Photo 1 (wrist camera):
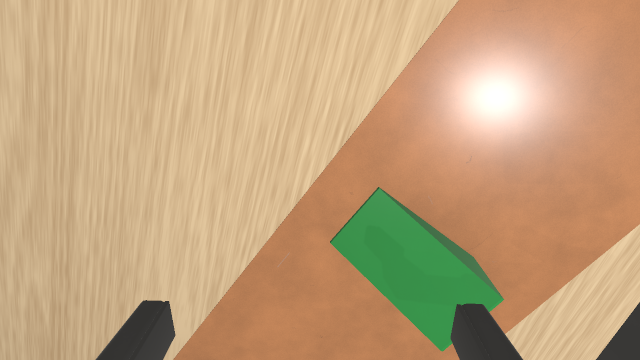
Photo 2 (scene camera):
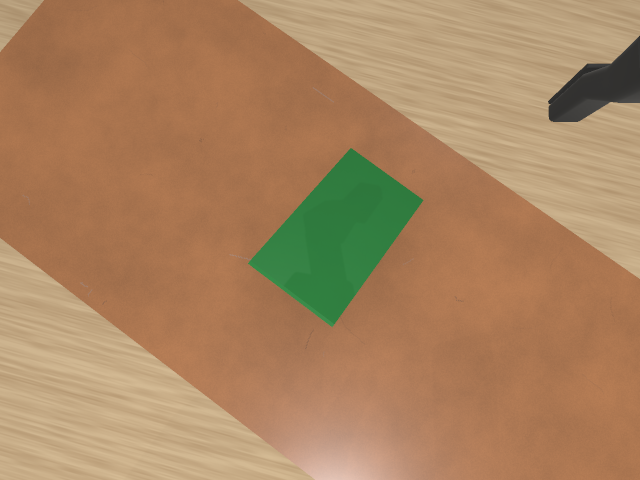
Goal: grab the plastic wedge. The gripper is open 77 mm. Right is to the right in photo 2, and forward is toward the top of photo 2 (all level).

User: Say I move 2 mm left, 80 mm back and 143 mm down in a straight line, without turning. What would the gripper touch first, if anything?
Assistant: Nothing
